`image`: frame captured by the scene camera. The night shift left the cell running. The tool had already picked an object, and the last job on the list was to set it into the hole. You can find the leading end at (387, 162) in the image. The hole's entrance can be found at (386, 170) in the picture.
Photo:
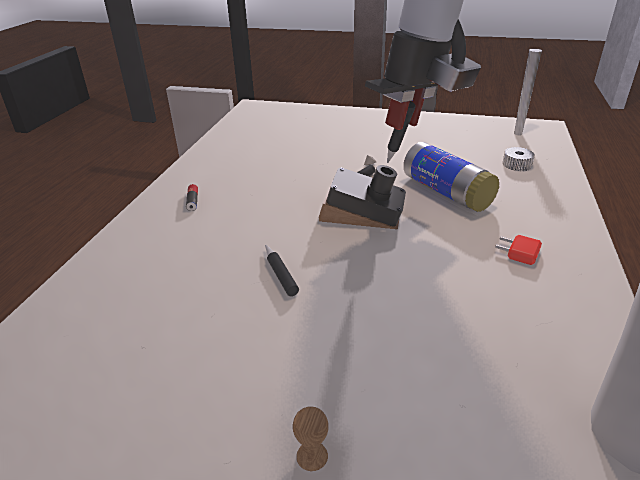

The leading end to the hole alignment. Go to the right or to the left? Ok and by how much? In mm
Right, 2.9 mm
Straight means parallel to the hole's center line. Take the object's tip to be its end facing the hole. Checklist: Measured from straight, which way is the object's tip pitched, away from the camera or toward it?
The tip is pitched 17° away from the camera.
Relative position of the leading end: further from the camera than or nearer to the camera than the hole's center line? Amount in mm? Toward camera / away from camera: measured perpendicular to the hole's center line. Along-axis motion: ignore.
Can't tell exactly from this view: probably between 4.0 mm nearer and 8.0 mm further. A closer look or another angle would help.
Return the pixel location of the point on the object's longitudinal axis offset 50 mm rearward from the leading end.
(399, 132)
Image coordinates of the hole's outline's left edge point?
(380, 168)
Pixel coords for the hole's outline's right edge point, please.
(393, 173)
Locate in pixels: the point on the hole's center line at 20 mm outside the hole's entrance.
(392, 156)
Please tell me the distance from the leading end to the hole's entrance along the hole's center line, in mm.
10.3 mm
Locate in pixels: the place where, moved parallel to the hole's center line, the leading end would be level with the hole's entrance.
(384, 169)
